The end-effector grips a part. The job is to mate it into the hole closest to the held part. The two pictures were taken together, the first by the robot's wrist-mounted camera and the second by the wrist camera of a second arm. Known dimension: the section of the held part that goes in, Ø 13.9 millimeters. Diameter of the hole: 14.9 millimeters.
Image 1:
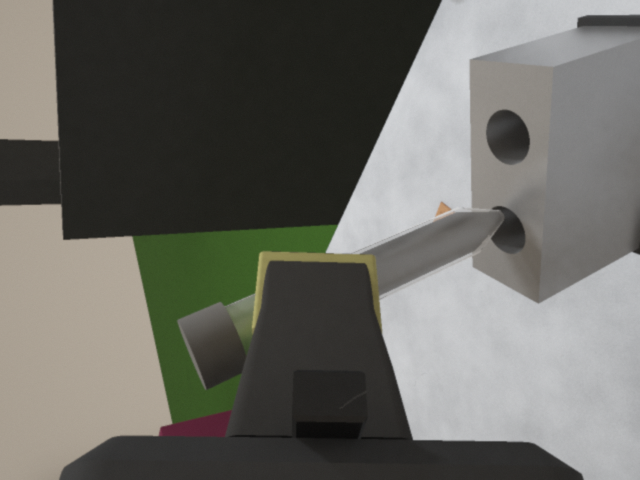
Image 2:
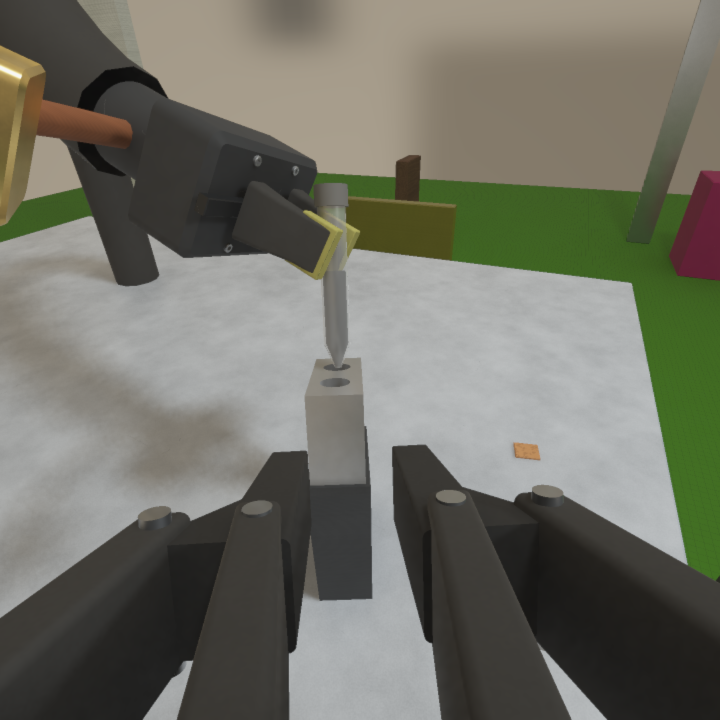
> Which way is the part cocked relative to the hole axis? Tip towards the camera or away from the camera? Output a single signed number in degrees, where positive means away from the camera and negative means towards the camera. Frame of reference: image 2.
0

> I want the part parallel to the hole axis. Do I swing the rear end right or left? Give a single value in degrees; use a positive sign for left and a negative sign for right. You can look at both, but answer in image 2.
0

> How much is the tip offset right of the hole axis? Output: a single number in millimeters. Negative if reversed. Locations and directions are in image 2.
+1

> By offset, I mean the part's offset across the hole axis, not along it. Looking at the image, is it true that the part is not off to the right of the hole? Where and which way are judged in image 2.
No

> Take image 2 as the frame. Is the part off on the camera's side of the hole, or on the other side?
the camera's side

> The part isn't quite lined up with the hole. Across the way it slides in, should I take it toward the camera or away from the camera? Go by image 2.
away

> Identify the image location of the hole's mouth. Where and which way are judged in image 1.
(504, 230)

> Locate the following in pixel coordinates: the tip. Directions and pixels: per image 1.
(499, 215)

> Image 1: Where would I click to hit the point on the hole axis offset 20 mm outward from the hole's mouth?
(451, 255)

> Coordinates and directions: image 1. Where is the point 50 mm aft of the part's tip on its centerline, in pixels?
(351, 282)

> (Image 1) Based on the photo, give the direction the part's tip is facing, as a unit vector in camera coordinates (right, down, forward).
[0.87, -0.35, 0.35]

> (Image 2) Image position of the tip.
(338, 367)

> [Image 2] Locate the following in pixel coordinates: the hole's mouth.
(337, 367)

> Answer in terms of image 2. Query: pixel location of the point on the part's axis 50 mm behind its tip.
(334, 272)

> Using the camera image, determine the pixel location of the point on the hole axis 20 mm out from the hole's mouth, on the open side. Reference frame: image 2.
(335, 331)

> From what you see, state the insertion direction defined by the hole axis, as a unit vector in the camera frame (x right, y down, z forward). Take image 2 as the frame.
[0.03, 0.97, 0.26]

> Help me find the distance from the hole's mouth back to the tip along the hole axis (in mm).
1 mm

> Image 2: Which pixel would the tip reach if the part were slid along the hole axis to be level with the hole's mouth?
(338, 369)

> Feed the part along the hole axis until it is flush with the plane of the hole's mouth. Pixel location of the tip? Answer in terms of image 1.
(503, 214)

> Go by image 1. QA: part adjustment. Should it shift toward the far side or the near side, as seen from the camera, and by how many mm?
Far side, 2 mm
